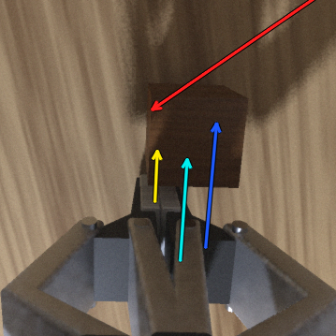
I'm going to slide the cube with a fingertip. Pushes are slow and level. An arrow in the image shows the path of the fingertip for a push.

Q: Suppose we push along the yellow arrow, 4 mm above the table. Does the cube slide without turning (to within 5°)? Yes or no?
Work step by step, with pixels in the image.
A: The push goes from (155, 201) to (157, 151).
In the image, it goes mostly up.
The center of mass is at (189, 130). Projected to the push's height, it's at (184, 123).
The push's line passes left of the center of mass.
Pushing up, left of the center of mass, turns it clockwise.
Answer: No
